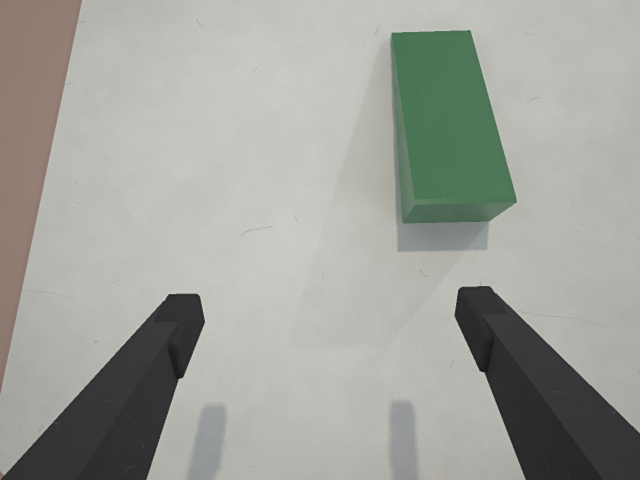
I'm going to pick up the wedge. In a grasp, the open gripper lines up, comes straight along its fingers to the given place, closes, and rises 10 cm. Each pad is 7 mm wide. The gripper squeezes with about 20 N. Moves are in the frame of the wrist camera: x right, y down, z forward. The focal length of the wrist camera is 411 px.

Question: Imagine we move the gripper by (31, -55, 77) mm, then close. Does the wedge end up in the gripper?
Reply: No

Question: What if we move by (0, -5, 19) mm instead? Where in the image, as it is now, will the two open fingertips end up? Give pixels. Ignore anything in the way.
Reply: (221, 278) and (433, 273)

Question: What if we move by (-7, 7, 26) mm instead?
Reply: (204, 318) and (403, 313)

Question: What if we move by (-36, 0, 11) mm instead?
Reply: (81, 301) and (306, 295)

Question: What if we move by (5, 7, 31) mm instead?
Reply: (247, 314) and (439, 309)

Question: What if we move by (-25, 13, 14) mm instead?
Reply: (126, 345) and (346, 340)

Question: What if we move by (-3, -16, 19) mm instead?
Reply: (211, 243) and (422, 237)
